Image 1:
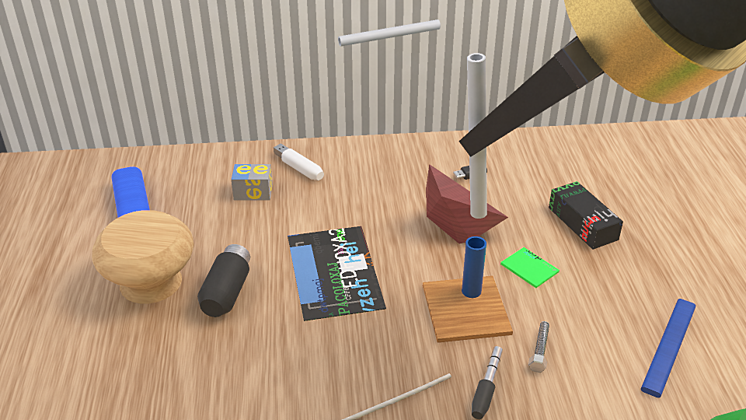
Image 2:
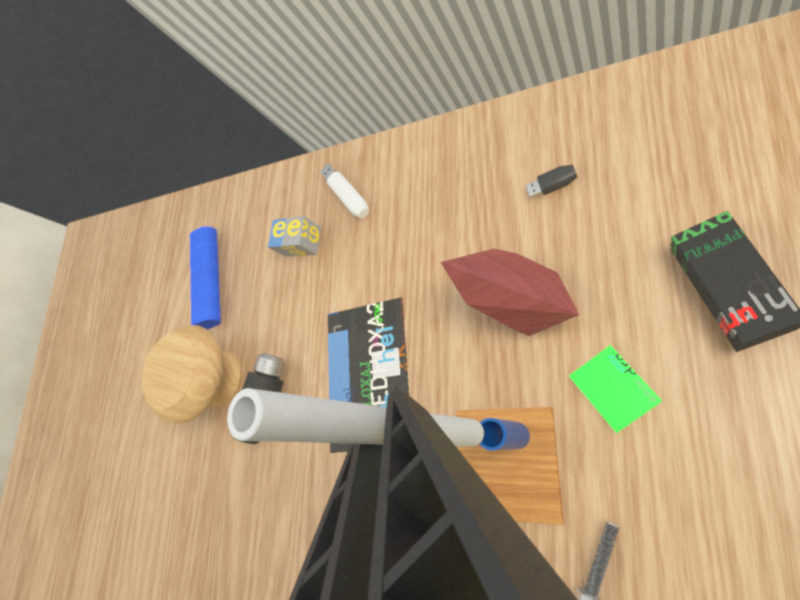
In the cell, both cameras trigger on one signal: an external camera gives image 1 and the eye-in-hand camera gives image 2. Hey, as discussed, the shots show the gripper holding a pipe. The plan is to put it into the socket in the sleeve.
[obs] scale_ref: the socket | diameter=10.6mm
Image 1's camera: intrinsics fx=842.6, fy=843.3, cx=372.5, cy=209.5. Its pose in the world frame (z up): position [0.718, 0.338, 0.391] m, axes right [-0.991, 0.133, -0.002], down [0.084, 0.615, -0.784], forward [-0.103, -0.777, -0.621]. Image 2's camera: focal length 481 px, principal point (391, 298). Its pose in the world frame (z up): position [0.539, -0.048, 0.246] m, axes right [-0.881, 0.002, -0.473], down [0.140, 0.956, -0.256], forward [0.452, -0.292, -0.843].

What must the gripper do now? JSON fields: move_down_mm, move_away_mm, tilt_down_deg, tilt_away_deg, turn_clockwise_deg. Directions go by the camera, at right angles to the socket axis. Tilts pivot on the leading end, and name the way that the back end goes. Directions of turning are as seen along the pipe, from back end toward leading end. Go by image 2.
{"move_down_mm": 0.0, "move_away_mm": -0.2, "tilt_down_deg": 0, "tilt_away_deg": -5, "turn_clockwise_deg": 0}
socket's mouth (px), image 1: (476, 243)
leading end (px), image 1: (478, 213)
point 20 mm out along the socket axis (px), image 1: (478, 218)
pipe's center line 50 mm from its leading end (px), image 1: (477, 145)
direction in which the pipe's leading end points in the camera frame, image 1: [0.09, 0.78, 0.62]
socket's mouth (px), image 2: (490, 433)
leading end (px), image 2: (471, 432)
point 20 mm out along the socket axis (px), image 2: (474, 432)
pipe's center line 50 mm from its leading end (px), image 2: (399, 426)
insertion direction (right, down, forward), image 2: [0.47, 0.26, 0.84]
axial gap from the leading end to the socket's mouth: 23.8 mm
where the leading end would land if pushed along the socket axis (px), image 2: (490, 433)
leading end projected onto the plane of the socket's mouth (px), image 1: (475, 243)
